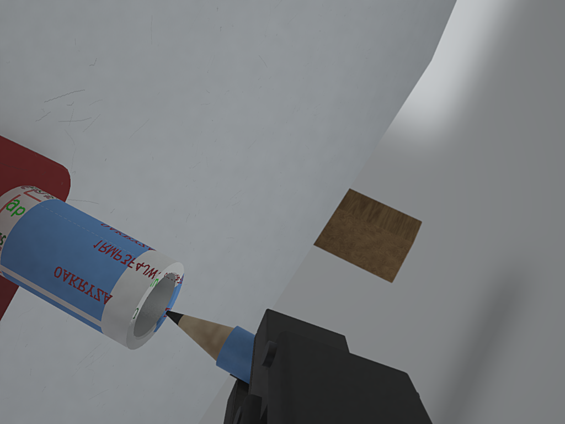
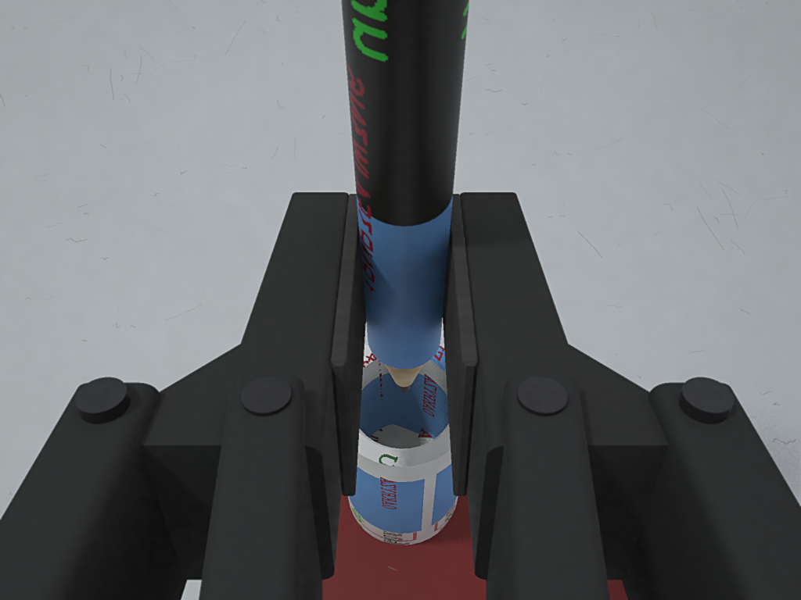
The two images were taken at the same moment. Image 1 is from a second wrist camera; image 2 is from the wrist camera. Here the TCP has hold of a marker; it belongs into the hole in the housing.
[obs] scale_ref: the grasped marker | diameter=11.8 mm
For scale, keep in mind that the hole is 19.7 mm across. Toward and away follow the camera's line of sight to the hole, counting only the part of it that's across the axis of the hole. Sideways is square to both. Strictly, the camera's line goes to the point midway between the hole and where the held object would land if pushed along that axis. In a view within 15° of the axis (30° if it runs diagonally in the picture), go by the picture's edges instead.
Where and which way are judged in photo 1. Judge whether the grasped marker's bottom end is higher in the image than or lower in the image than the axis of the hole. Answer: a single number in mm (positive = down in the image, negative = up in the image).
+0.3
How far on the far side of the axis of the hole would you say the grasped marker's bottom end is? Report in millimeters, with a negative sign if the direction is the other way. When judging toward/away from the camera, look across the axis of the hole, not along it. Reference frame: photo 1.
+0.1
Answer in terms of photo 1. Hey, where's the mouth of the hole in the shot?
(156, 305)
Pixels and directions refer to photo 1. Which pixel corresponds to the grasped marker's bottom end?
(166, 312)
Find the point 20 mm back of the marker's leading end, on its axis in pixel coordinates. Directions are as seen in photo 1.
(229, 346)
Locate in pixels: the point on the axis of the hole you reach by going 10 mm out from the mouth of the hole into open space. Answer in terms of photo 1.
(187, 322)
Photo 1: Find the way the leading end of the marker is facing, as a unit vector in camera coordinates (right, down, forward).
[-0.88, -0.43, 0.19]
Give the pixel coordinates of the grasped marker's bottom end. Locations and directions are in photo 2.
(403, 390)
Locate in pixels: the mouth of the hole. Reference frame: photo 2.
(402, 397)
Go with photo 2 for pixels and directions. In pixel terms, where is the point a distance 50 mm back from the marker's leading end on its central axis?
(404, 216)
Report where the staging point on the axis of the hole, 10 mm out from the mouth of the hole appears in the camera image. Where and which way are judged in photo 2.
(402, 373)
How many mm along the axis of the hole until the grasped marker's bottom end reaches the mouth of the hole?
3.4 mm
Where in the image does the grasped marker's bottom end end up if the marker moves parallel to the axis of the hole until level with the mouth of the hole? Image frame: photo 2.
(404, 398)
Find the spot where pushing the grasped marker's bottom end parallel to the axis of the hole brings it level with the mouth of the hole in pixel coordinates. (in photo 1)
(156, 306)
